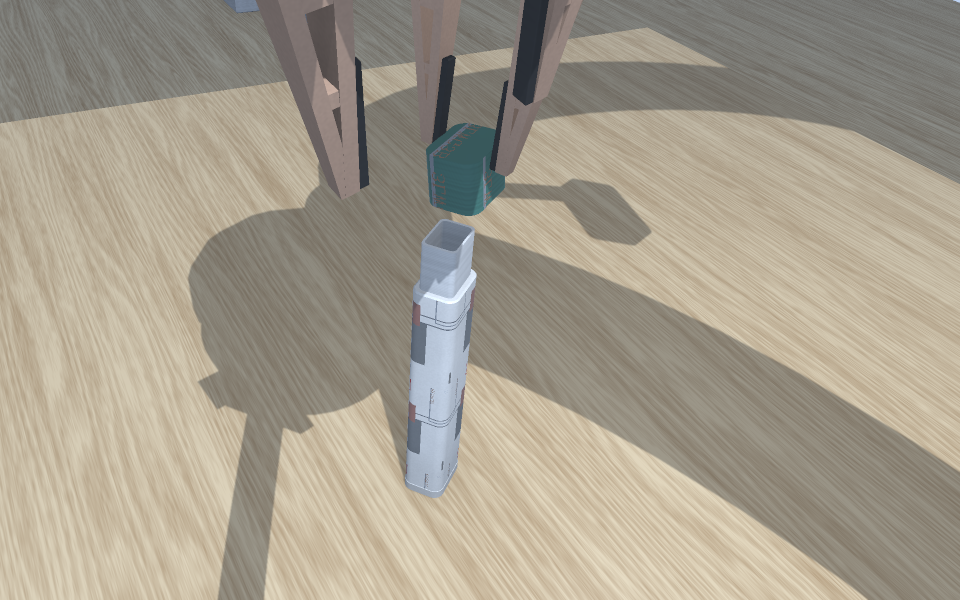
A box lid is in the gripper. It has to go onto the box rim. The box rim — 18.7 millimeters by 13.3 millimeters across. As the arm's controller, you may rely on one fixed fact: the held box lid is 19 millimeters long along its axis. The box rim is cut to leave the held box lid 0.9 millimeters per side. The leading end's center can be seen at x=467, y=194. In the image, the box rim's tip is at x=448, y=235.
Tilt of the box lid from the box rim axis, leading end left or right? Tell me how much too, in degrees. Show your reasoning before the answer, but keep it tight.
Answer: Leading end at x=467, y=194
10 mm back along its center line: x=466, y=167
If it were straight, that would be at x=470, y=167
The difference has a component of 3.2 px left
At about 3.04 px/mm, that's 3.2 / 3.04 = 1.1 mm
Its rear end leans asin(1.1 / 10) = 6° that way, so its leading end points right
Answer: 6 degrees right
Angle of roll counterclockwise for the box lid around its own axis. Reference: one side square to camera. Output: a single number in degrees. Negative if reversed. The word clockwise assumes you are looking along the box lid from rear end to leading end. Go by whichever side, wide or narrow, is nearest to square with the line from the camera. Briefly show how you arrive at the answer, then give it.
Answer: Across its leading end, its midline runs from x=443, y=187 to x=493, y=201
Square to the camera, that would run from x=439, y=194 to x=496, y=193
So it's rolled about 31° clockwise
Answer: -31
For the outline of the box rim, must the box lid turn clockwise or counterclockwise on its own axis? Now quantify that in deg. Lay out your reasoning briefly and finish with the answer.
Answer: Across its leading end, its midline runs from x=443, y=187 to x=493, y=201
Matched to the box rim, that would run from x=441, y=188 to x=494, y=199
So it's rolled about 7° clockwise
Answer: 7 degrees counterclockwise
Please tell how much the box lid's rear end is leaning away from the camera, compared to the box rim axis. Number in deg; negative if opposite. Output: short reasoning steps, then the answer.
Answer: If it were straight, the box lid would be seen about 60° from end-on
It's seen about 58° from end-on
Its rear end leans 60 - 58 = 2° towards the camera, so its leading end points away from the camera
Answer: -2
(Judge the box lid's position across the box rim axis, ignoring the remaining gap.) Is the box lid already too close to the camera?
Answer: No
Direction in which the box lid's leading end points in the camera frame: [0.02, 0.77, 0.64]
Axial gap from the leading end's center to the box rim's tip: 15.0 mm
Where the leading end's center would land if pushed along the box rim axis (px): x=464, y=231
